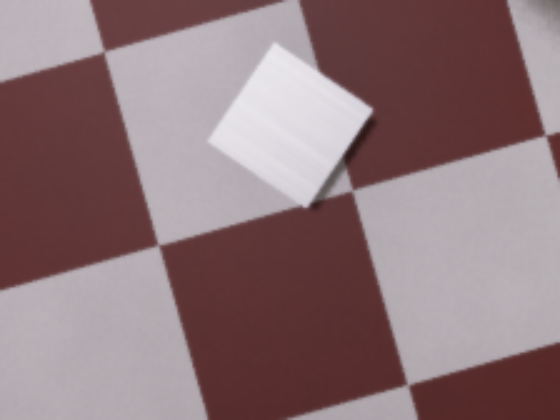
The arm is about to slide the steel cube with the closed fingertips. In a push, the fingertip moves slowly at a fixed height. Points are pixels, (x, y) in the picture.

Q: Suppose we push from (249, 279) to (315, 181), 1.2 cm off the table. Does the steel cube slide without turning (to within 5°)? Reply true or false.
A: false
